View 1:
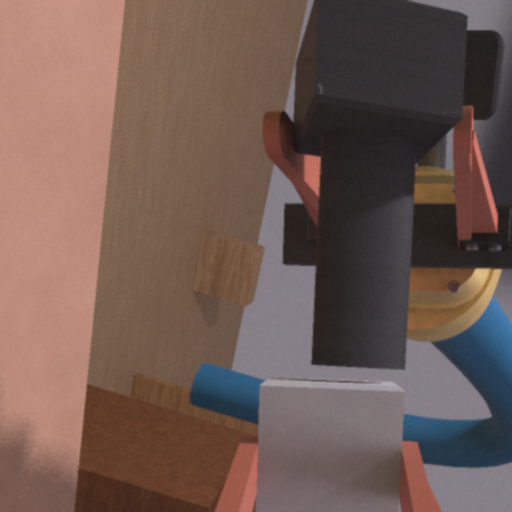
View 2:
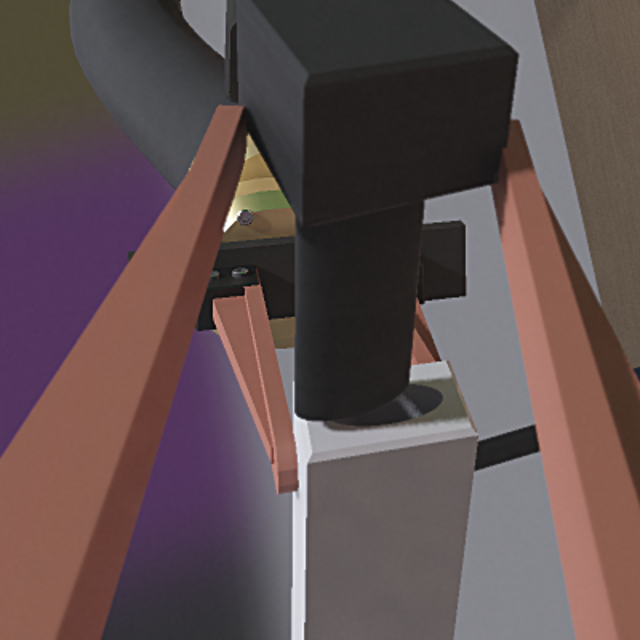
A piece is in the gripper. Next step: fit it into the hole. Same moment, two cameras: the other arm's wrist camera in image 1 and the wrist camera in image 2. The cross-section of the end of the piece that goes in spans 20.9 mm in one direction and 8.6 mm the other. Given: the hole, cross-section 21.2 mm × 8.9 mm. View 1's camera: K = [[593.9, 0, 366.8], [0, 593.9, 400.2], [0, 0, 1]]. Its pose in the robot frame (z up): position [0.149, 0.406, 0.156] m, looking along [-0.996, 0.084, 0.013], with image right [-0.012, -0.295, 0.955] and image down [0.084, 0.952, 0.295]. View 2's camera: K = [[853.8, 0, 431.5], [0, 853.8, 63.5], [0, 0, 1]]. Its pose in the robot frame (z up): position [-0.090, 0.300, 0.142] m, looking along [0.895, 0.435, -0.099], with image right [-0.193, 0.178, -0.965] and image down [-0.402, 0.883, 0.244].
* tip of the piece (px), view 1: (358, 367)
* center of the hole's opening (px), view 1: (332, 381)
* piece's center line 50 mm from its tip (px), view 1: (370, 131)
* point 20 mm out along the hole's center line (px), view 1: (336, 287)
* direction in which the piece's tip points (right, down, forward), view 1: [-0.05, 1.00, 0.04]
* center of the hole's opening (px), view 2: (384, 404)
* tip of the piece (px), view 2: (353, 394)
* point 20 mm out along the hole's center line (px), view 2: (390, 312)
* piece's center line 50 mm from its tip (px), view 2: (365, 143)
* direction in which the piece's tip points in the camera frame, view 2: [-0.07, 0.90, 0.43]
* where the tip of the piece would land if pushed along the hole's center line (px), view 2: (353, 408)
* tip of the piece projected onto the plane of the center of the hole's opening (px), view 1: (358, 382)
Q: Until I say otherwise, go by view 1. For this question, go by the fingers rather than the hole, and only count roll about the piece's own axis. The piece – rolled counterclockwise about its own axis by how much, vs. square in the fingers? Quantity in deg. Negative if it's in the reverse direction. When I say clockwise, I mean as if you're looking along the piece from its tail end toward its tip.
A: 24.5
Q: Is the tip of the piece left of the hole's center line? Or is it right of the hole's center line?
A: right
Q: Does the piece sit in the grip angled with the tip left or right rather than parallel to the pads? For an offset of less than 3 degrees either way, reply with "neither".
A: neither
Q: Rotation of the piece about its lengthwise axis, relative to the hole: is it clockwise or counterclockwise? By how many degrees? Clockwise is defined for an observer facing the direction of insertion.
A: counterclockwise, 11.9 degrees
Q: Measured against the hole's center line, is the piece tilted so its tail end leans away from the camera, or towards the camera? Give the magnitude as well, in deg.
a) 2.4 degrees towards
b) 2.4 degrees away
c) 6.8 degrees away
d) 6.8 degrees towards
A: b
